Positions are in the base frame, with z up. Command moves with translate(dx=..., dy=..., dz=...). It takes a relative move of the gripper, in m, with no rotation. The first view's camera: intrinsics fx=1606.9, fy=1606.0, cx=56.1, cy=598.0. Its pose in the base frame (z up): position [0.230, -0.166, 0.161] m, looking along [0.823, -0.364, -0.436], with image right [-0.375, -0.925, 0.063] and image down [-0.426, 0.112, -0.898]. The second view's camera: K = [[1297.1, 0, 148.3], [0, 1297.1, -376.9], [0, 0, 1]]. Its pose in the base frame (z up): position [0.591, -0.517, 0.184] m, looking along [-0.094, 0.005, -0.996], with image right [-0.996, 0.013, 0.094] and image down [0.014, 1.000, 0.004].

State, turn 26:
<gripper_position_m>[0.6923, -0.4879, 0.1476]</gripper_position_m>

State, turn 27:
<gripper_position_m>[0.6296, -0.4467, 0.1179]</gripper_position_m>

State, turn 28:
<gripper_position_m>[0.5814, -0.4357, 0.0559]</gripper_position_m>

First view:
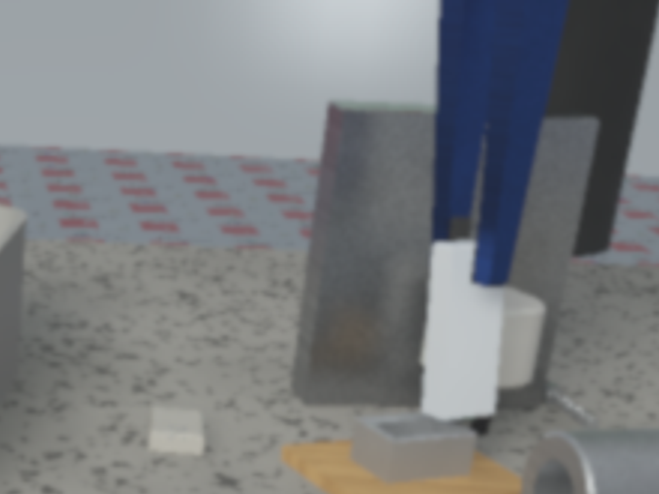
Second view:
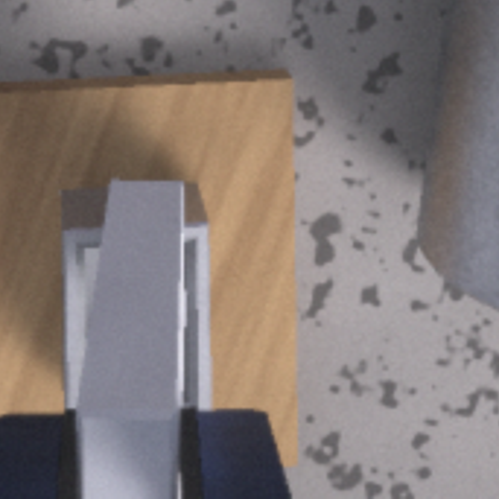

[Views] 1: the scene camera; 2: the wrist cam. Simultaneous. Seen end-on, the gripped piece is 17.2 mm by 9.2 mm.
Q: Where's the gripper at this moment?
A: [0.5814, -0.4357, 0.0559]

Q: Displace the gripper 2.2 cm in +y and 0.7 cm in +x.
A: translate(dx=0.0070, dy=0.0220, dz=0.0000)

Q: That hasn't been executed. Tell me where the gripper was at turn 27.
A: [0.6296, -0.4467, 0.1179]
